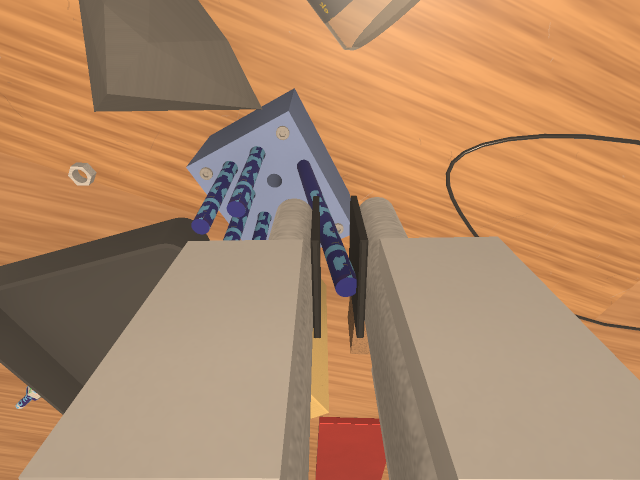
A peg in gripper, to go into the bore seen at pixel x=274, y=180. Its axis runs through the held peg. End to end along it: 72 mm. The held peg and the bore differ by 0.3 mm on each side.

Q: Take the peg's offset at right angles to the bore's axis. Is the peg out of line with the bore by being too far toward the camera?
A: Yes

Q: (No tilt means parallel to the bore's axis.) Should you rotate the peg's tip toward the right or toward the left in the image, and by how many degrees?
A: Toward the right, 9°

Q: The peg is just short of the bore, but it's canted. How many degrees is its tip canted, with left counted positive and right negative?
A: +9°

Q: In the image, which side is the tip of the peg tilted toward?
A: Left

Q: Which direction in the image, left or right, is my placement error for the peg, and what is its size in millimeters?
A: Right, 9.8 mm

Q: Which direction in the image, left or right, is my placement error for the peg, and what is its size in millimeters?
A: Right, 9.8 mm

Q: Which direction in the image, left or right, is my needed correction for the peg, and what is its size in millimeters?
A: Left, 9.8 mm

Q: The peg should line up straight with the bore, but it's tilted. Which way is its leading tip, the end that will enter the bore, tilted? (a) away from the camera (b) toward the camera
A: a

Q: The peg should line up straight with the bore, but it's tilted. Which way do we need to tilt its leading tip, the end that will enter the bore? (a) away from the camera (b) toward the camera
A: b

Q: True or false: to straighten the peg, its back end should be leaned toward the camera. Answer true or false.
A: false
